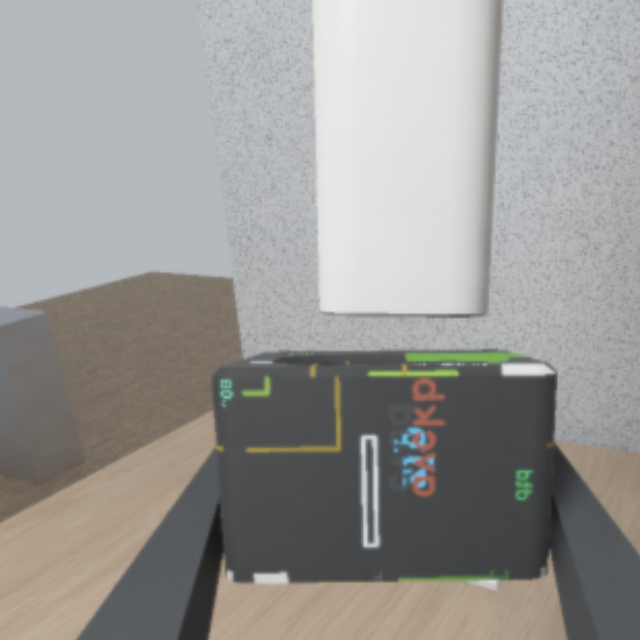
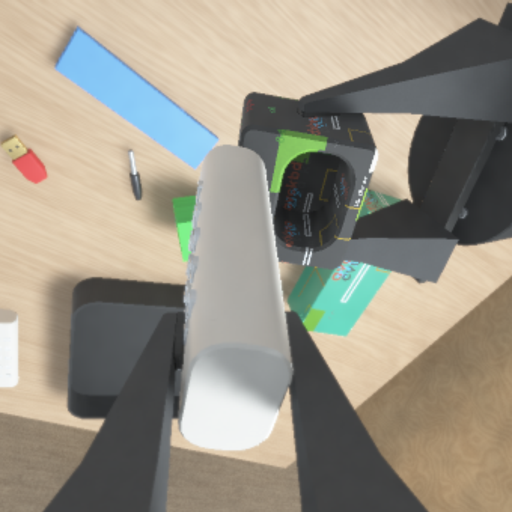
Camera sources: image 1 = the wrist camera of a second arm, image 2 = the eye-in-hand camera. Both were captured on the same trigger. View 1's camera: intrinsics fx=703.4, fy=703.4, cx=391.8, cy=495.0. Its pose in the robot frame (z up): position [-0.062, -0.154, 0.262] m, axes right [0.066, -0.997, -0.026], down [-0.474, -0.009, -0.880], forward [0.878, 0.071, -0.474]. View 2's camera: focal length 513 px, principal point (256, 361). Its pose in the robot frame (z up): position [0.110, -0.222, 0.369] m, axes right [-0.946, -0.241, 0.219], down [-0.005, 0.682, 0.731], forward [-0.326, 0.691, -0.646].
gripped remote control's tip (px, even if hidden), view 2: (228, 194)
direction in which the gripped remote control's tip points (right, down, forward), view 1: [-0.01, 0.95, 0.31]
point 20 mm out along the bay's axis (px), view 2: (315, 238)
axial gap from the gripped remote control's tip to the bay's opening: 0.0064 m
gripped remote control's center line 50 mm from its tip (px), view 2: (230, 295)
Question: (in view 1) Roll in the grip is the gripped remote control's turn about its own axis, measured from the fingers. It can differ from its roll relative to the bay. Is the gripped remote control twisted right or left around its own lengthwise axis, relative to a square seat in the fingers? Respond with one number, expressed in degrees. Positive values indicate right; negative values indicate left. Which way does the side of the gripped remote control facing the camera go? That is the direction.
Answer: -12
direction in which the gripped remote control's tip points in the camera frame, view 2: [-0.05, -0.70, 0.71]
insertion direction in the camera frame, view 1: [0.01, 0.97, 0.25]
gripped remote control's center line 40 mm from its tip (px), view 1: (407, 64)
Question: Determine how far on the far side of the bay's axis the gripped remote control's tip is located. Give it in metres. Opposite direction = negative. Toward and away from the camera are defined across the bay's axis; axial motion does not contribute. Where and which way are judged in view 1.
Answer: 0.0268
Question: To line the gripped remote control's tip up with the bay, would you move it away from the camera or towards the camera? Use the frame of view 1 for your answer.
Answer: towards
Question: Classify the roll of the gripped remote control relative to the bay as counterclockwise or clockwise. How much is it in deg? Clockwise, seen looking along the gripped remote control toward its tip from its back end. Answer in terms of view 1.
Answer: clockwise, 4°
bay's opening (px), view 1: (393, 358)
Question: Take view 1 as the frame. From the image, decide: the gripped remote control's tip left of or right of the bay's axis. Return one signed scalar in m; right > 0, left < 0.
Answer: 0.0018
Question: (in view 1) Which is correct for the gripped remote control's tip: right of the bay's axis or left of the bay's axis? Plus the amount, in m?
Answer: right, 0.0018 m
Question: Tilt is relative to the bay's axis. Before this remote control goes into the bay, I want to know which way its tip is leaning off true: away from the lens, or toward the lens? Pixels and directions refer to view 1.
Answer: Away from the lens
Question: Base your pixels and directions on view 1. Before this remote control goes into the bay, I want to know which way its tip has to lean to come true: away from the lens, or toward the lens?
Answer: Toward the lens
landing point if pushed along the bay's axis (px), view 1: (404, 349)
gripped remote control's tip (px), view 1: (404, 314)
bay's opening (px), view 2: (311, 204)
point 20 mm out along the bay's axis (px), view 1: (392, 214)
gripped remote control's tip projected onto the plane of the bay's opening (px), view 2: (229, 184)
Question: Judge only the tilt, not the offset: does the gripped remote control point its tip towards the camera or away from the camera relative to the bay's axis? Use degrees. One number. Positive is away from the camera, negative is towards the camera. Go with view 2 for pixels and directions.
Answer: 0
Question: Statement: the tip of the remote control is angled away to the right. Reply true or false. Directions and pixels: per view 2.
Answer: false
